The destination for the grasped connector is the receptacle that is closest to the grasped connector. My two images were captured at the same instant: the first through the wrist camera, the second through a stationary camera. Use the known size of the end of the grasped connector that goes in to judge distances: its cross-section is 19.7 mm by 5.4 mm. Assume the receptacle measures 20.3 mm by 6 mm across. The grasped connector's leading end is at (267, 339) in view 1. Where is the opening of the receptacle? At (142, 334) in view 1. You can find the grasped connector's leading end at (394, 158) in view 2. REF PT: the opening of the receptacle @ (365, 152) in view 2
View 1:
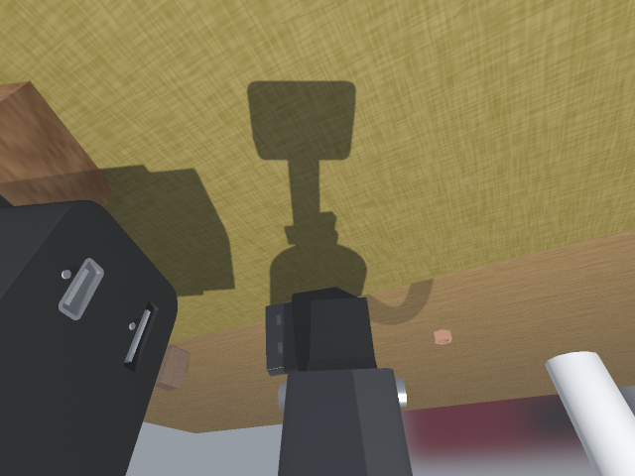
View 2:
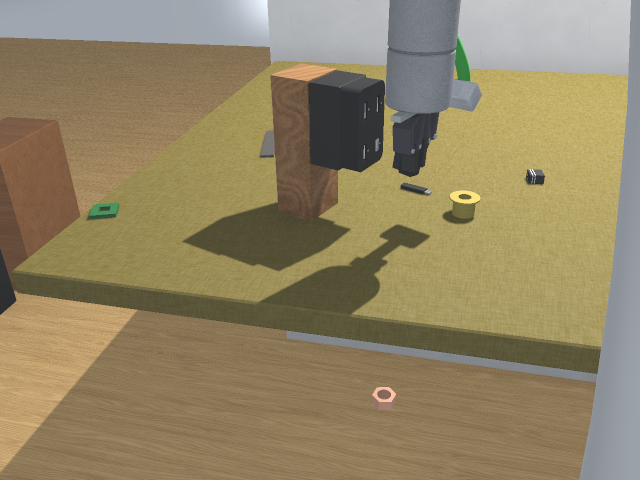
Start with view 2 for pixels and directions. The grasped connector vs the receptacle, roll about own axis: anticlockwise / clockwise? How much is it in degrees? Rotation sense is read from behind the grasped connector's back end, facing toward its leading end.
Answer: 1° clockwise

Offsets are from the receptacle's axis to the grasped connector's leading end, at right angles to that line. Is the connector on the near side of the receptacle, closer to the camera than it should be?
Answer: Yes

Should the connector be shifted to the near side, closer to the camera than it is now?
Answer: No

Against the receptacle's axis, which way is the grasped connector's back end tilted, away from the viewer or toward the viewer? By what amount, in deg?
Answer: 1° away

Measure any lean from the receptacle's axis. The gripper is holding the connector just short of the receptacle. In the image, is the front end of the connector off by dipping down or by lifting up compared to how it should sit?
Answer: up

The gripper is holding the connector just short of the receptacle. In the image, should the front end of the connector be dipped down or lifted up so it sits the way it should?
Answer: down

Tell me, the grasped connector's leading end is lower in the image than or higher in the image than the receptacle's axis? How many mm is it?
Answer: 1 mm higher

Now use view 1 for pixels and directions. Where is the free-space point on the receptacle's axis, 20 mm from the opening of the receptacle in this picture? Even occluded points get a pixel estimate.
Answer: (206, 331)

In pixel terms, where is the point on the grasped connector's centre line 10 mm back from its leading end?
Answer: (300, 334)

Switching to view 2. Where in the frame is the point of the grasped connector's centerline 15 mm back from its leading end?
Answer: (407, 163)

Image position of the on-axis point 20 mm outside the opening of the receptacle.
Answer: (381, 155)

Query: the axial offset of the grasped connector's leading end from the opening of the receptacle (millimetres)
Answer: 38

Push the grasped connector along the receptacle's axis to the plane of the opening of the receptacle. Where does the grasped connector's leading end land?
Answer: (363, 151)

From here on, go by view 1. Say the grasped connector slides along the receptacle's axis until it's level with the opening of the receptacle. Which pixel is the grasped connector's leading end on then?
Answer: (145, 345)

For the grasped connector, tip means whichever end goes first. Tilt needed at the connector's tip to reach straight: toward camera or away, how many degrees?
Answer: Away, 5°
